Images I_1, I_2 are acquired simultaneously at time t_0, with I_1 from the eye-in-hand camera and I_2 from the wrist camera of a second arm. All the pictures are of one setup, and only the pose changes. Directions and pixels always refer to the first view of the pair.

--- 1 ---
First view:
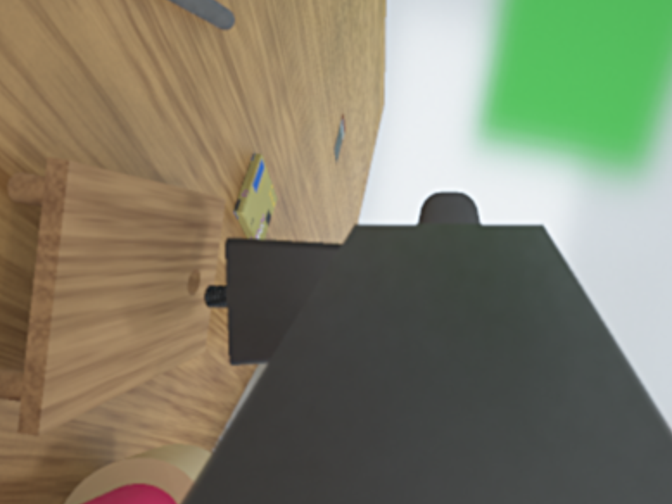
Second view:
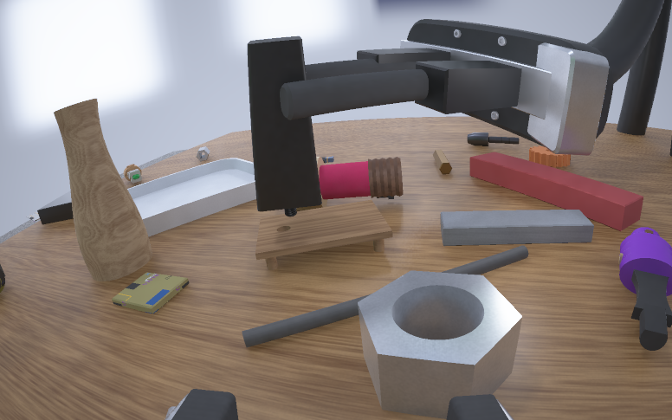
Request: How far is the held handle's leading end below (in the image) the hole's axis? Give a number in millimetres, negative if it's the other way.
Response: 3
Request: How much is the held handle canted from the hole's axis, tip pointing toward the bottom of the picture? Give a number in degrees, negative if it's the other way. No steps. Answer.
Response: 9
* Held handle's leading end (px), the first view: (209, 296)

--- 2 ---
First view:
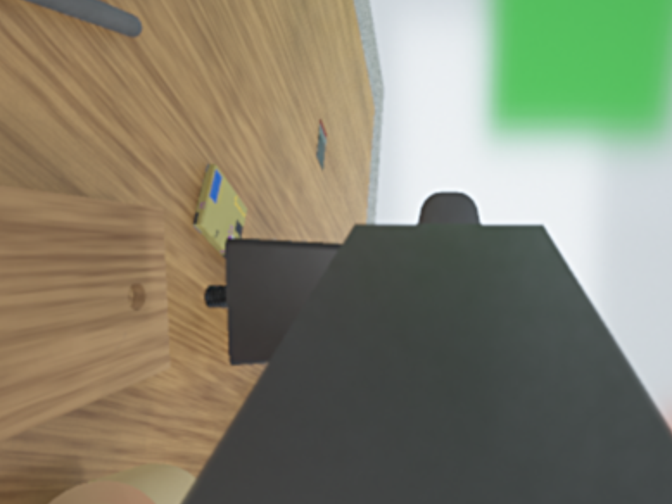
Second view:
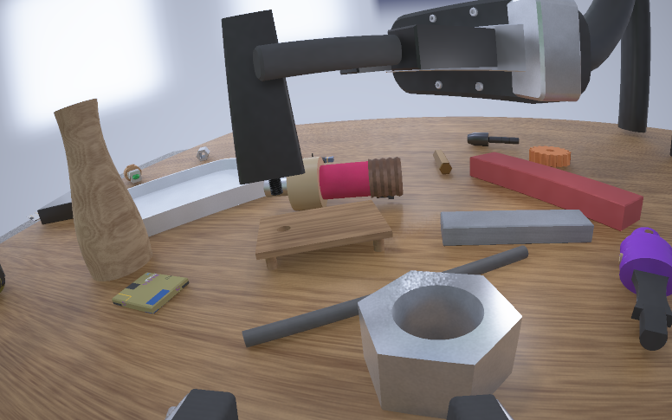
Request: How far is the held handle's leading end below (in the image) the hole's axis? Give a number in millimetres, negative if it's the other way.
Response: 0
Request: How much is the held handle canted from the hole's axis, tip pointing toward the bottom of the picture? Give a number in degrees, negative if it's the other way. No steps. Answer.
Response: 0
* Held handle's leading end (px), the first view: (209, 296)

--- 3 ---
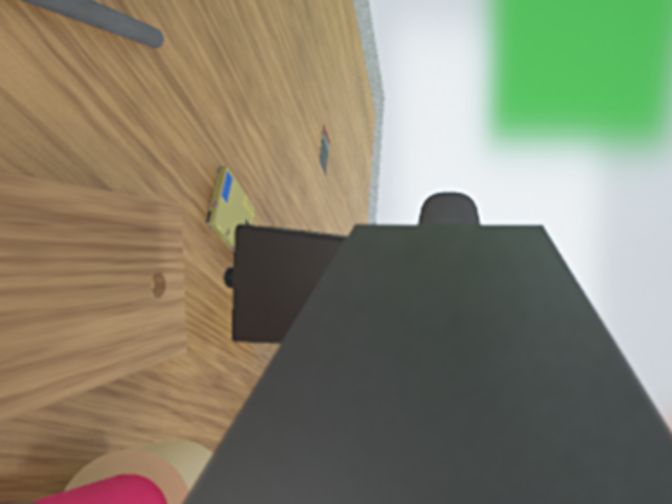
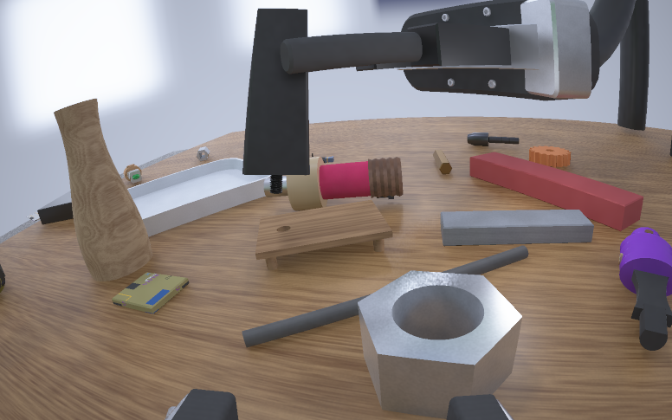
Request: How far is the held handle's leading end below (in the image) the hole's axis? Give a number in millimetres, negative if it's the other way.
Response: -2
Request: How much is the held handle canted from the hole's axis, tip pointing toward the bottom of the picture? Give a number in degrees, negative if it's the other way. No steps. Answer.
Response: -5
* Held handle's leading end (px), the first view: (229, 277)
